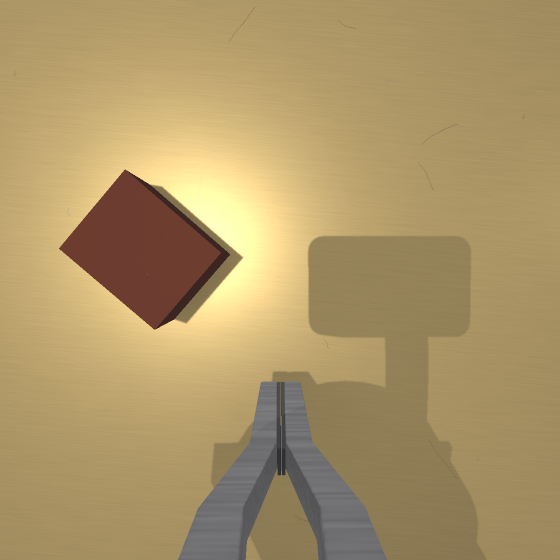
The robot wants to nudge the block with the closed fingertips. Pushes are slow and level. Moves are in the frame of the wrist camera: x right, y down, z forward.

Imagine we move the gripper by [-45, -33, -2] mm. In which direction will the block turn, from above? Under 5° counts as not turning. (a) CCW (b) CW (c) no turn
b

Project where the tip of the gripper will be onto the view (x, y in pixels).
[153, 301]

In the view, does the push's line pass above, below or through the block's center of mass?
Below it

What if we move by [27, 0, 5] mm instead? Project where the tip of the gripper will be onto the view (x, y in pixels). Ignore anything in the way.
[353, 389]

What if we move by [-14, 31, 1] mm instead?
[242, 479]
